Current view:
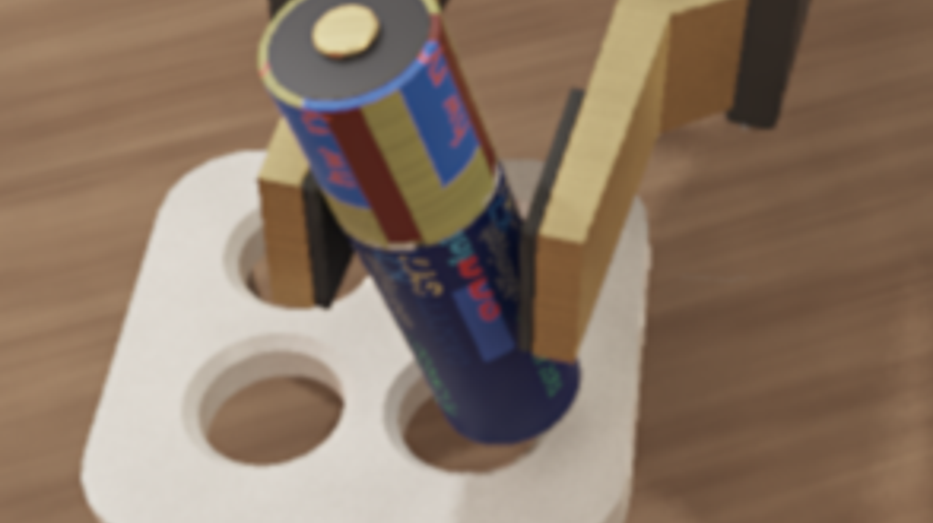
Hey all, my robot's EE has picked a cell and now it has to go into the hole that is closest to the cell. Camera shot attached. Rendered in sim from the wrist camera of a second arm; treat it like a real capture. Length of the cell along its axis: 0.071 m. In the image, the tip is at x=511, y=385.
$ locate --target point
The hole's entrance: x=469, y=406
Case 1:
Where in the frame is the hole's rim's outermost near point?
x=478, y=465
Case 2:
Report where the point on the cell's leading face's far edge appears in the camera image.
x=501, y=329
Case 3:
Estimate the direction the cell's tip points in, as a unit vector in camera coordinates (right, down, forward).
[0.15, 0.53, 0.83]
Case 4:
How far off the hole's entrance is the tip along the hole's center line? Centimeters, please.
0.56 cm
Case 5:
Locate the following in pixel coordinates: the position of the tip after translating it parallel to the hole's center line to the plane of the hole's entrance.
x=515, y=408
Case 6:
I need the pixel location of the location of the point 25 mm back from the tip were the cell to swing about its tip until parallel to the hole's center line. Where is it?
x=495, y=270
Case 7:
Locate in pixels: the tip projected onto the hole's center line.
x=465, y=383
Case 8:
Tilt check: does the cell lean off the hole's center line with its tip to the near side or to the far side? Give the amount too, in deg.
Far side, 2°
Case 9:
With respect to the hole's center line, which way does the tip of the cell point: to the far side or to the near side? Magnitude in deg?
Far side, 2°
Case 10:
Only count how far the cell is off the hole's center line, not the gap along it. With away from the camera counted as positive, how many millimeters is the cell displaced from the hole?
-1.7 mm
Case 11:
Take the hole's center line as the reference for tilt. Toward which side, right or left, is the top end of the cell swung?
left
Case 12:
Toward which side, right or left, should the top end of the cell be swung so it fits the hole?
right
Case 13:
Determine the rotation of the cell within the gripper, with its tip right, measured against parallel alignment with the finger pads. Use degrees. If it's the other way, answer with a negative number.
14
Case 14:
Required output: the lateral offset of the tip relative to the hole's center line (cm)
0.67 cm
